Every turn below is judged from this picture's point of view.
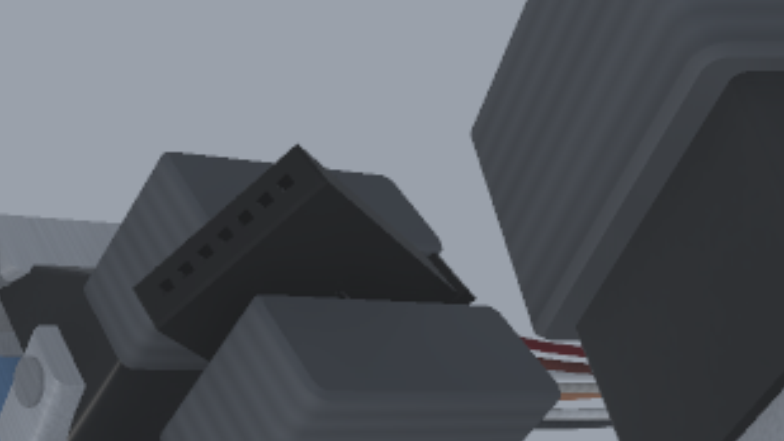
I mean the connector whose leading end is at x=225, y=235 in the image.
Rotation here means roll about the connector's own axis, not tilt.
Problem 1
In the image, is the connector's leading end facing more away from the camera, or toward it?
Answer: Toward
